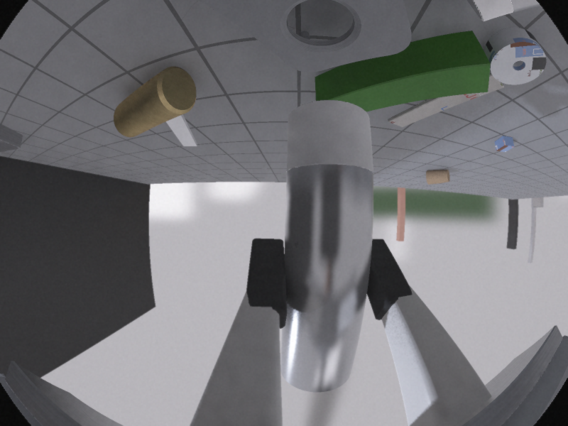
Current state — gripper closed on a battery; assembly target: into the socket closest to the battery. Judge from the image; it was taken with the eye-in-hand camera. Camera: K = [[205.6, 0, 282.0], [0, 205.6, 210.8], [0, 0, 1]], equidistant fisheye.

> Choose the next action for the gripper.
It's lined up and straight, so push it straight in.
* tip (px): [328, 119]
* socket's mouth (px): [321, 27]
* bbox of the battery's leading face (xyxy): [288, 98, 368, 134]
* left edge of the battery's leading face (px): [288, 121]
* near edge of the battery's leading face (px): [327, 98]
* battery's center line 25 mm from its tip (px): [329, 217]
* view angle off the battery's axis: 64 deg
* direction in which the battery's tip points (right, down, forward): [0.03, -1.00, 0.01]
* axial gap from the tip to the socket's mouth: 37.9 mm
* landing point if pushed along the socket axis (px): [321, 27]
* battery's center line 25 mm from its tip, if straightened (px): [329, 217]
